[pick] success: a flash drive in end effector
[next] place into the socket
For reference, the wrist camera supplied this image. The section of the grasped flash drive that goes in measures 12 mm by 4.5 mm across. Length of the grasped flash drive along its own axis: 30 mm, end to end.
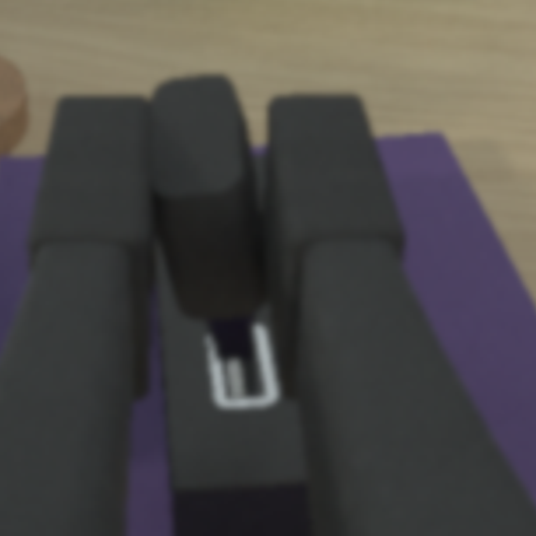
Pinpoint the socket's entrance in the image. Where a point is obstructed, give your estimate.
(241, 364)

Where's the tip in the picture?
(234, 315)

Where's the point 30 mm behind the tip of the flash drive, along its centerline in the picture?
(194, 132)

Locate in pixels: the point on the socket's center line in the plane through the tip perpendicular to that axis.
(241, 278)

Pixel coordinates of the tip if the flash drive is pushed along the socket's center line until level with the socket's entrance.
(234, 403)

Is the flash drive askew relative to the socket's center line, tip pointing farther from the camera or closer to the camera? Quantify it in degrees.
farther, 17 degrees

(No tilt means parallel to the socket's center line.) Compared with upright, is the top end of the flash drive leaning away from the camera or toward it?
toward

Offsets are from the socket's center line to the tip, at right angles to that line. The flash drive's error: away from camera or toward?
Toward the camera.

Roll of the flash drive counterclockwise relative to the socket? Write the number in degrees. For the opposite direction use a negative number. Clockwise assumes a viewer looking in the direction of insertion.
-4

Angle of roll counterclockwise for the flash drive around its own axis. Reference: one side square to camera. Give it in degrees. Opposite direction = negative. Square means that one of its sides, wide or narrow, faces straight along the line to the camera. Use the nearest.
-7

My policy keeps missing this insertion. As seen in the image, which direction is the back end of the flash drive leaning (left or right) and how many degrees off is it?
Left, 7 degrees

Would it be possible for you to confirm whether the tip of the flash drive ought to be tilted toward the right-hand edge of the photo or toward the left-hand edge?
It ought to be tilted toward the left-hand edge.

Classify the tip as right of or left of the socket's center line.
left
